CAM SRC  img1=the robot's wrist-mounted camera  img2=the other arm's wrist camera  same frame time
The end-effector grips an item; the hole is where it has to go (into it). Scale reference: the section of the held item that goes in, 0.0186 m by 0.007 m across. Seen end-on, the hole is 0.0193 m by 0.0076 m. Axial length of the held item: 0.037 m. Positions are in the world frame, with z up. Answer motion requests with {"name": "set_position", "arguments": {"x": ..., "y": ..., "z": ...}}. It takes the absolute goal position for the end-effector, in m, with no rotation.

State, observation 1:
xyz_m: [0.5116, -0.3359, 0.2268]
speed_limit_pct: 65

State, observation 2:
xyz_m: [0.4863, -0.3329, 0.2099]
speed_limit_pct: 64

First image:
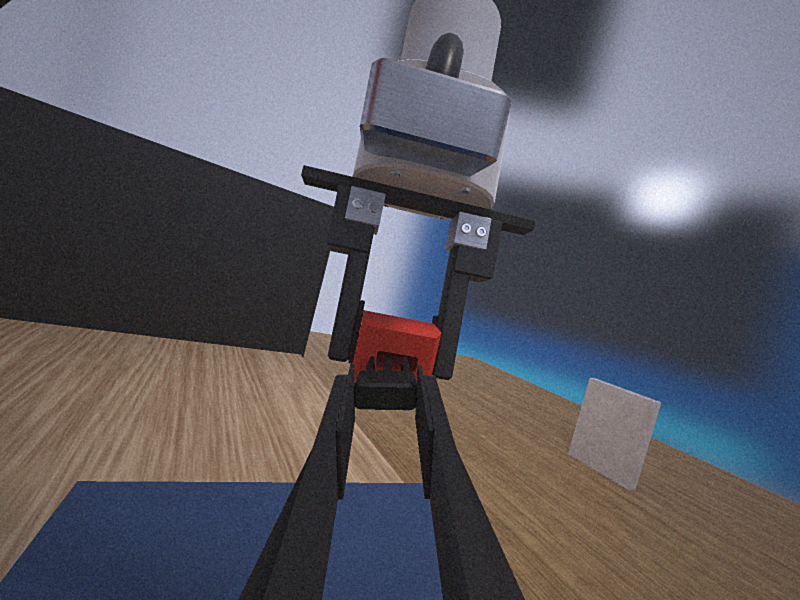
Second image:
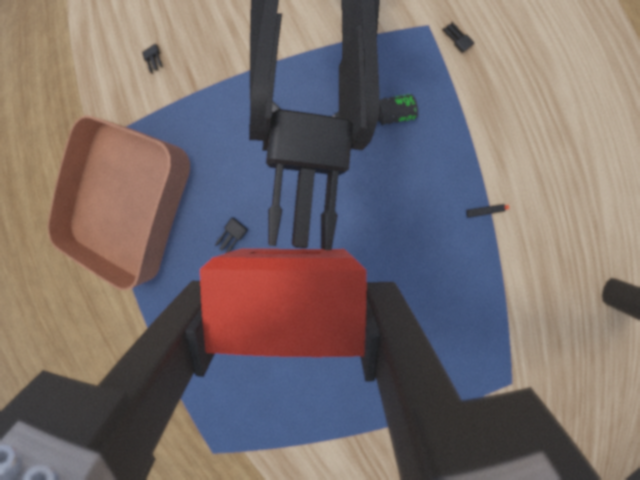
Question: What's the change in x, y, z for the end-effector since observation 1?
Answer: [-0.0253, 0.0030, -0.0169]
